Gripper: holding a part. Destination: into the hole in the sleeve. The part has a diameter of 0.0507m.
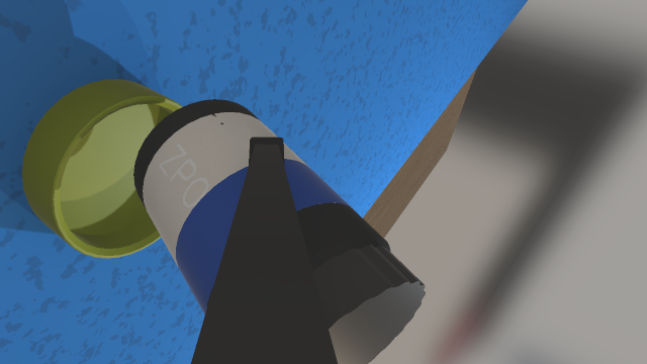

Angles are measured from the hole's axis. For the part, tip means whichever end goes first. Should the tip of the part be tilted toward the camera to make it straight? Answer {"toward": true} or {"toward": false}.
{"toward": true}
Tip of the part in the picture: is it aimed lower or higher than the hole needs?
higher
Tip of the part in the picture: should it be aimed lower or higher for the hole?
lower
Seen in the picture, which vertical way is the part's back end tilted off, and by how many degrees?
Down, 16°
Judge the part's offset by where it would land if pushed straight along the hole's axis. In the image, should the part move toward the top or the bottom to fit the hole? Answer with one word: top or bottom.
bottom
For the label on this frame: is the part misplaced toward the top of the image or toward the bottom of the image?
Top
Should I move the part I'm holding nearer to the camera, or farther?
I should move it nearer.
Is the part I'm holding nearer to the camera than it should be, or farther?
It's farther than it should be.
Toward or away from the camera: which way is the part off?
Away from the camera
